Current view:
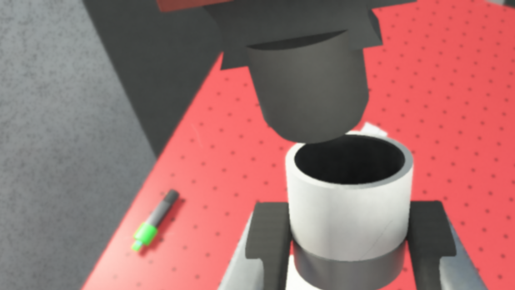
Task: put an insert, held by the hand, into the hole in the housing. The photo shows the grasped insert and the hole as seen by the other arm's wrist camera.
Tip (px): [319, 119]
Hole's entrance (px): [349, 157]
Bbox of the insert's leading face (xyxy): [275, 97, 362, 143]
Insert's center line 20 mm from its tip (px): [294, 6]
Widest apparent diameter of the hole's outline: 107 px
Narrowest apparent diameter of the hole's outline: 49 px
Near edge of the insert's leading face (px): [318, 142]
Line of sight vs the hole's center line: 63 deg
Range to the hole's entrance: 8.8 cm
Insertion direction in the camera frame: [0.00, 0.84, 0.55]
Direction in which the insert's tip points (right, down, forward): [0.15, 0.76, 0.64]
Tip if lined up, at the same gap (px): [349, 126]
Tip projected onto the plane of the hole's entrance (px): [319, 149]
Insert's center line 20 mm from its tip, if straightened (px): [315, 1]
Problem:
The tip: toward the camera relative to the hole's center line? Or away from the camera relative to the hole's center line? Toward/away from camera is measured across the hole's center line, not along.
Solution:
Away
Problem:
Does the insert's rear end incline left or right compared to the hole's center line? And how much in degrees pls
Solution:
Left, 9 deg
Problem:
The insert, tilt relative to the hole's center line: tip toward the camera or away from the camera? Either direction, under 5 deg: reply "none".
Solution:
Away
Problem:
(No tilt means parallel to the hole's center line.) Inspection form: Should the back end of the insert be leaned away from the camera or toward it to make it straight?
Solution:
The back end should be leaned 7° away from the camera.
